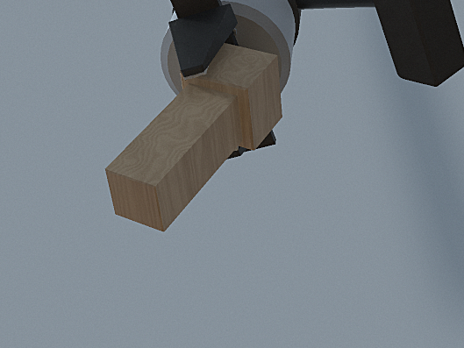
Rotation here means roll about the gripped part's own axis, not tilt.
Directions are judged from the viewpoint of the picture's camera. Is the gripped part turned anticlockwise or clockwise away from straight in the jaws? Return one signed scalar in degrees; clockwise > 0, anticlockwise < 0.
17
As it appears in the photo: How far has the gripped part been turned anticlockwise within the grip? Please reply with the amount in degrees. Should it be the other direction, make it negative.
-17
